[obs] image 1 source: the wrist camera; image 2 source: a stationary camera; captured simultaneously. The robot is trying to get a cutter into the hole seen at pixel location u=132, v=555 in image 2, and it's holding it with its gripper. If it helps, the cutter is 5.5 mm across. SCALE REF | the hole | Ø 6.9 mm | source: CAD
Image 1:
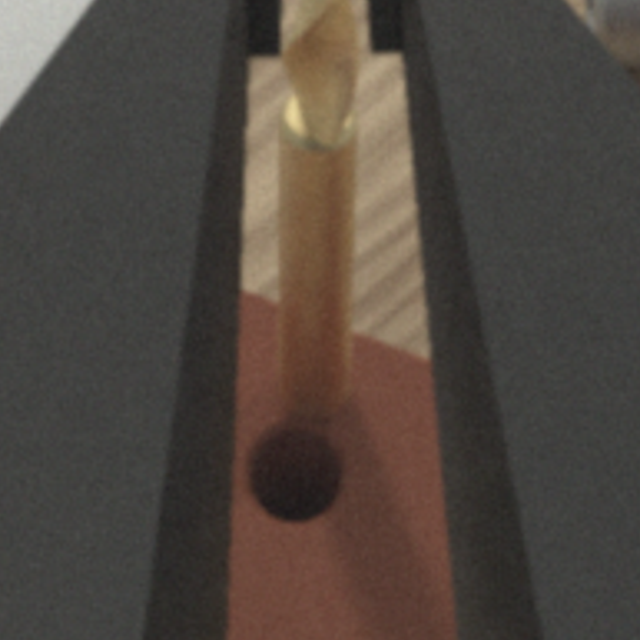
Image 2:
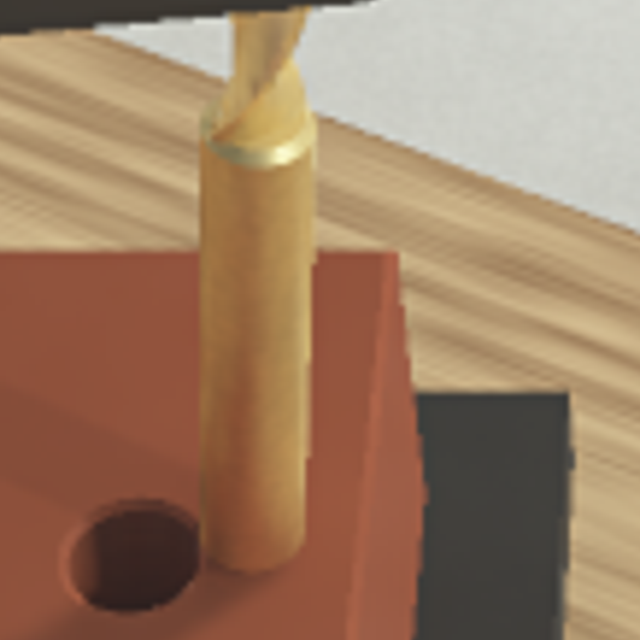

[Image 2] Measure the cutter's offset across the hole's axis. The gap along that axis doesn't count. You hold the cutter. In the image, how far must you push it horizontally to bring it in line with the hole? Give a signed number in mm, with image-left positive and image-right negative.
+6.2 mm
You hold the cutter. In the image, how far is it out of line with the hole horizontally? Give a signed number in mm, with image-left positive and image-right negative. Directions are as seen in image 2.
-6.2 mm
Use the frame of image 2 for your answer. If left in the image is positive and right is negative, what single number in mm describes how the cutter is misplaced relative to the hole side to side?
-6.2 mm
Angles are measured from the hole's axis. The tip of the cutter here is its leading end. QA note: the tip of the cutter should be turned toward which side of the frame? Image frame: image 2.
Right
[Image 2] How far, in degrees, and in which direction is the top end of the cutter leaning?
6° to the right
